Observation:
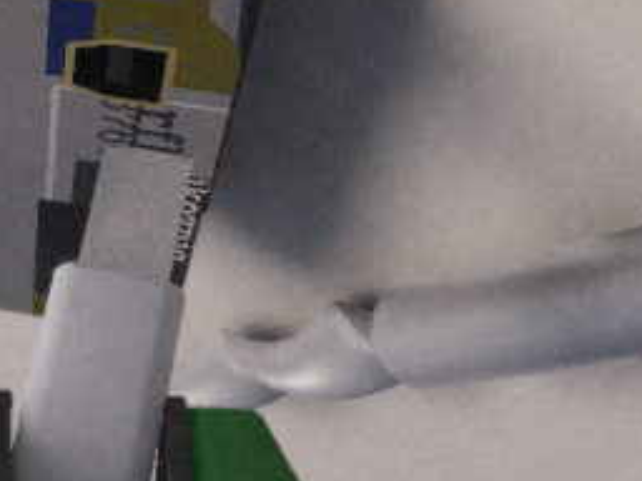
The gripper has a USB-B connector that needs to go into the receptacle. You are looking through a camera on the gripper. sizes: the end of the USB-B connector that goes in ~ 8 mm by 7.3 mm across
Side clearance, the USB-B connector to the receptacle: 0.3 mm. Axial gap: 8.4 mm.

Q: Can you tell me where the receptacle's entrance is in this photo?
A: (118, 71)

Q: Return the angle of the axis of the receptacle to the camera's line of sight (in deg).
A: 58°

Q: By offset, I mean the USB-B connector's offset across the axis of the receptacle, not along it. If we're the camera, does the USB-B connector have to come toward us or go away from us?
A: toward us

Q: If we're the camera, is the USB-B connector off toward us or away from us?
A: away from us

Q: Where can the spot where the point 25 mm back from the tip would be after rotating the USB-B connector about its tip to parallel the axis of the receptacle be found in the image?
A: (107, 456)

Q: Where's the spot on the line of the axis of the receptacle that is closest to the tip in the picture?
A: (105, 155)

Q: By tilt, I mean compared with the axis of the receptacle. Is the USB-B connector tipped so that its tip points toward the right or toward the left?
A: Its tip points toward the right.

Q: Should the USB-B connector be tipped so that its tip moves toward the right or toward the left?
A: Its tip should move toward the left.

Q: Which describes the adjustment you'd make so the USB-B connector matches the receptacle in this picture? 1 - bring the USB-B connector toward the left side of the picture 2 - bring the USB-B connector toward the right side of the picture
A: 1

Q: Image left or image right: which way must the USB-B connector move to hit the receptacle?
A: Image left

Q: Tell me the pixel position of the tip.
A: (146, 169)

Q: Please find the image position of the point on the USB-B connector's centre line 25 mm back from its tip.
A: (85, 454)

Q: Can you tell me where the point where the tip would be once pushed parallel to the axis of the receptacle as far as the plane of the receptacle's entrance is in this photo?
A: (157, 86)
